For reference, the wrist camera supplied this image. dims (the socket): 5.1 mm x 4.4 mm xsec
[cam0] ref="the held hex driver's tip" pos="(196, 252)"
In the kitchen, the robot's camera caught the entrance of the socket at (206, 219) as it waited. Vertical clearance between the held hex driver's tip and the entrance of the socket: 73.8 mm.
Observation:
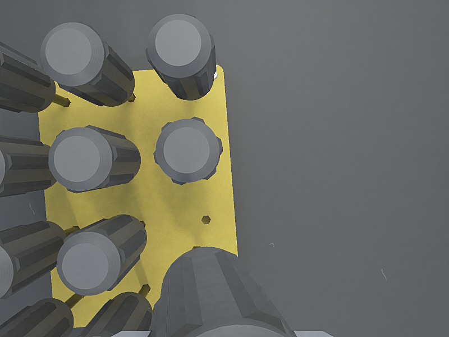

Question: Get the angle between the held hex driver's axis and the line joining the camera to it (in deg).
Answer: 12.8
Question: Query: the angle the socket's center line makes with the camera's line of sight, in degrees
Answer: 8.5
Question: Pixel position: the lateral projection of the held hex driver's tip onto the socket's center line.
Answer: (196, 251)
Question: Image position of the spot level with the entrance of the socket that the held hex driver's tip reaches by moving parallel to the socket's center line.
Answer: (206, 220)
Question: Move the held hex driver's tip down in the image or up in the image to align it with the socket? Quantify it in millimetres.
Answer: 0 mm
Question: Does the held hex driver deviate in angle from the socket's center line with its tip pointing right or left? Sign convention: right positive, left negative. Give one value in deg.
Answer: -6.8
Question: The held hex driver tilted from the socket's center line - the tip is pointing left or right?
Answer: Left
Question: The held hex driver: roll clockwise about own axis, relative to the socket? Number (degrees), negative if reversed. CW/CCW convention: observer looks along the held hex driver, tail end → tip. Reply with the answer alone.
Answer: +4.5
